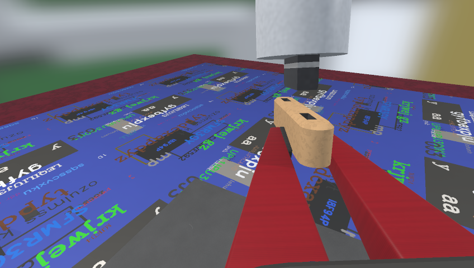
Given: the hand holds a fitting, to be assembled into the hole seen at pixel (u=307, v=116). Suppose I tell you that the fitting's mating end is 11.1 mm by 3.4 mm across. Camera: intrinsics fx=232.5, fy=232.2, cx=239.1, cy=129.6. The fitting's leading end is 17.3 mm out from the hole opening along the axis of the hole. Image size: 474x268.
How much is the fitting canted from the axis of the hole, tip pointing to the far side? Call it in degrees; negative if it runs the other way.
-2
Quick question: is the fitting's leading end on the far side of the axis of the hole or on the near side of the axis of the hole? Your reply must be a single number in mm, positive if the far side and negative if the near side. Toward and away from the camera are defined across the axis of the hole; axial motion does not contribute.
-52.6
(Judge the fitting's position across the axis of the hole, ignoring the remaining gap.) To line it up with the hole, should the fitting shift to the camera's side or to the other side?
the other side
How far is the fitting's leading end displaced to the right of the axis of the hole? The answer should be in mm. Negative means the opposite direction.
-2.5
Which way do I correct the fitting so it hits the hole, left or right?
right
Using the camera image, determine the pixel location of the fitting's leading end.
[298, 87]
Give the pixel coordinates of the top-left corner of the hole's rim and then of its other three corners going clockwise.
[298, 113], [308, 112], [317, 119], [307, 119]
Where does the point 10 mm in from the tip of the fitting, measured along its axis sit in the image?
[300, 28]
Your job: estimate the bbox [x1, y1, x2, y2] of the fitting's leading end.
[284, 85, 317, 90]
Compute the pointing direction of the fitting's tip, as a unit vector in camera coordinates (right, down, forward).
[0.04, 0.97, 0.25]
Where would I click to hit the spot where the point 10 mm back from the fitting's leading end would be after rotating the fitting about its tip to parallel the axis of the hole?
[301, 28]
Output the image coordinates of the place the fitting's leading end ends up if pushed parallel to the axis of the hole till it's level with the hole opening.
[294, 173]
